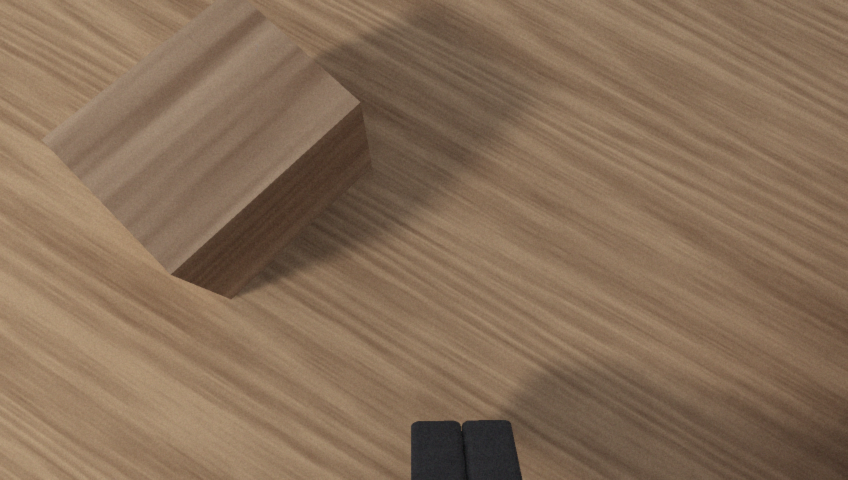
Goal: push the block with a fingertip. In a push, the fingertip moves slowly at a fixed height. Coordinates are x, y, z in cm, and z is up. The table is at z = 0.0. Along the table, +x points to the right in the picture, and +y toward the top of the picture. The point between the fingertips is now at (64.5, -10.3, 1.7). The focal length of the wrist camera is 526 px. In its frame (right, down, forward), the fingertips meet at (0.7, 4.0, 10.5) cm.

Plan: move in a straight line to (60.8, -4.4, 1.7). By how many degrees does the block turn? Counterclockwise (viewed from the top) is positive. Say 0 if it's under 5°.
16

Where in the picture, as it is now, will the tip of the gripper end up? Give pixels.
(294, 162)

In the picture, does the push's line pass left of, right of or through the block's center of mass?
Right of it

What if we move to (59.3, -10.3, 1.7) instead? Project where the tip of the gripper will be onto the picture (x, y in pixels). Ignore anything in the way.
(195, 442)
